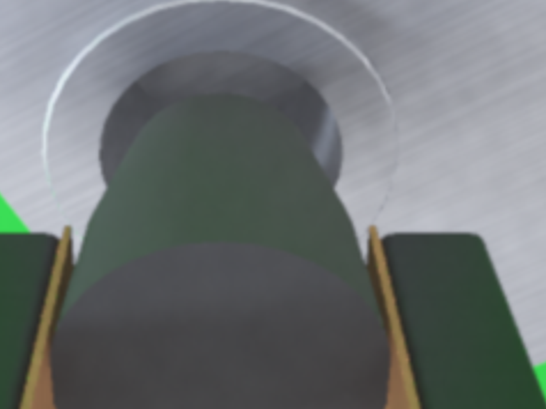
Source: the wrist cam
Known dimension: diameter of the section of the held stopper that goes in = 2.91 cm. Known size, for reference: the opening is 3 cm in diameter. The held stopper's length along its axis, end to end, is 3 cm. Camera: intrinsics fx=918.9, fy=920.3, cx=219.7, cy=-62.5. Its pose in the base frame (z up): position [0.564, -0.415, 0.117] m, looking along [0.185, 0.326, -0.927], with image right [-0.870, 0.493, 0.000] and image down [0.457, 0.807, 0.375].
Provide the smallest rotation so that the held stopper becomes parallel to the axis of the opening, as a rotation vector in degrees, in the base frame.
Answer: [0, 0, 0]
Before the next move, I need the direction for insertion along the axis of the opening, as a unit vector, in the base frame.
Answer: [0.00, 0.00, -1.00]
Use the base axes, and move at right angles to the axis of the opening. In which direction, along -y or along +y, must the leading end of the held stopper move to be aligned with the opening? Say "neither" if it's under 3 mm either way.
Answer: neither
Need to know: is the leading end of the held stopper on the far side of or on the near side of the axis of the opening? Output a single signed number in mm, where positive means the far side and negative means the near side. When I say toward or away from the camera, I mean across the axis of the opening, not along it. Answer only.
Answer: 0.0
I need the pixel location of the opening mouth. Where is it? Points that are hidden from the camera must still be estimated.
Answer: (220, 158)
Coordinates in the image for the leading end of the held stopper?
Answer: (220, 173)
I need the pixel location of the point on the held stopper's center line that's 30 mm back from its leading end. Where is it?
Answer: (220, 377)
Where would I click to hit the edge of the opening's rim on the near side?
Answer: (220, 50)
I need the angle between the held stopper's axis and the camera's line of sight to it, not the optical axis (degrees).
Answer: 36.3 deg
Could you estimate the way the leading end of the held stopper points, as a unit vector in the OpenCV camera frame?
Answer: [0.00, -0.37, 0.93]
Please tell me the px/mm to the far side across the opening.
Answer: 6.8
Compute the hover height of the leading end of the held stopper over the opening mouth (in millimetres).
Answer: 3.0 mm
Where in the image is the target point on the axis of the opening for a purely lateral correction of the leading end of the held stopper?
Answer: (220, 173)
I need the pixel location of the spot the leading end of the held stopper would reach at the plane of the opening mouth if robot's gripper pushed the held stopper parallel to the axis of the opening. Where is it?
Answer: (220, 158)
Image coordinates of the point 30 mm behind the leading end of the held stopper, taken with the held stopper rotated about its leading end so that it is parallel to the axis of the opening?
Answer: (220, 378)
